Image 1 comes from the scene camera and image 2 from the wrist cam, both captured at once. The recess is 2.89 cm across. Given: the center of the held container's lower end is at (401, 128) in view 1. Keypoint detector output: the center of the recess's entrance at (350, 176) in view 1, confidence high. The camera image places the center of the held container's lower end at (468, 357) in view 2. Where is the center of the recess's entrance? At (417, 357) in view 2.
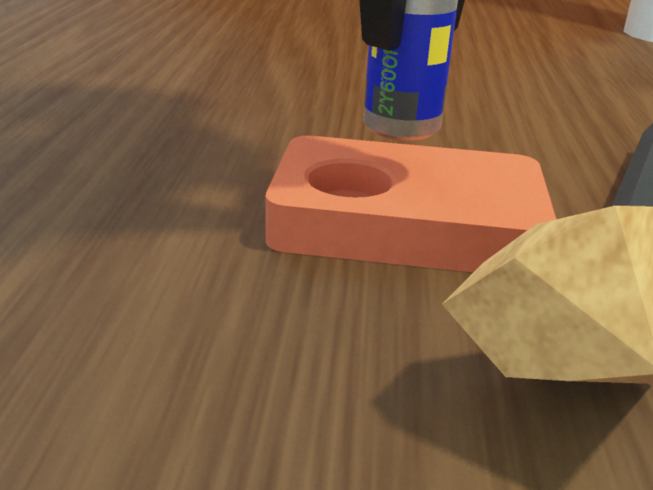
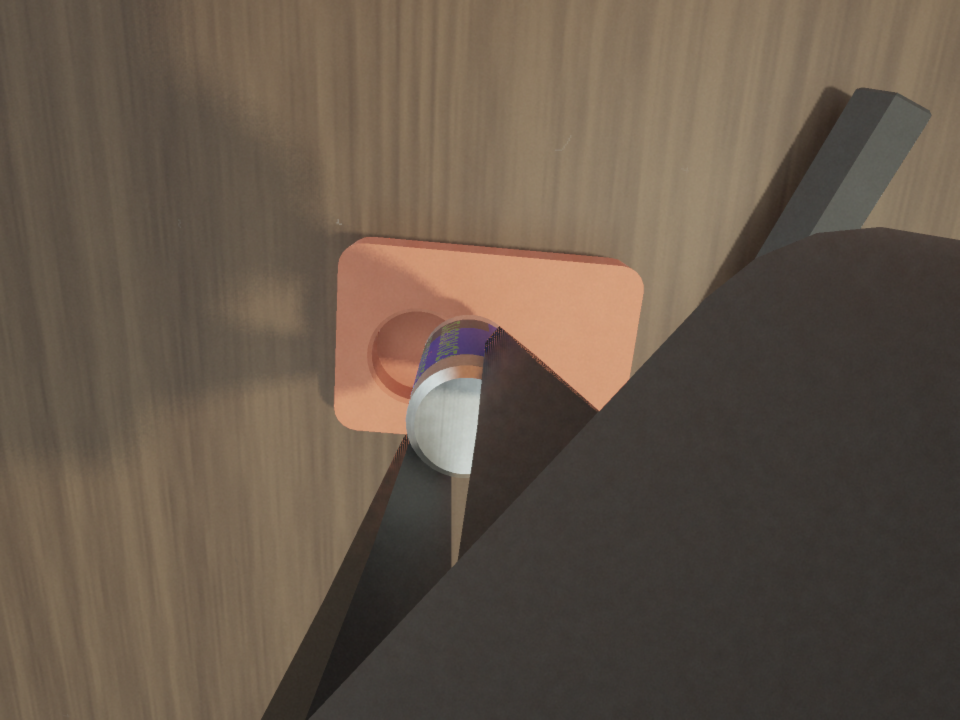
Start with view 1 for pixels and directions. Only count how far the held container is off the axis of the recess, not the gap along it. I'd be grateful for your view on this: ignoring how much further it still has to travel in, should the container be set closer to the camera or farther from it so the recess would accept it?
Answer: closer
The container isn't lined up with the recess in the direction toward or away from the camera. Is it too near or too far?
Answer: Too far
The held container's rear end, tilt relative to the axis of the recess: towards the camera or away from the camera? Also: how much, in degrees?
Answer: 0.0°
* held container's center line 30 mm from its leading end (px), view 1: (410, 37)
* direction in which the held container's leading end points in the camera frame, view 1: [-0.04, 0.87, 0.50]
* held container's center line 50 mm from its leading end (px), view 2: (466, 426)
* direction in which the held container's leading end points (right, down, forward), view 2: [0.00, -0.29, 0.96]
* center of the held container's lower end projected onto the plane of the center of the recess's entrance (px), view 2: (469, 342)
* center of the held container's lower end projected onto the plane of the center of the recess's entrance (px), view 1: (396, 173)
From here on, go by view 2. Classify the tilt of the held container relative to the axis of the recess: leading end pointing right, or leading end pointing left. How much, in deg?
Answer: 0.0°
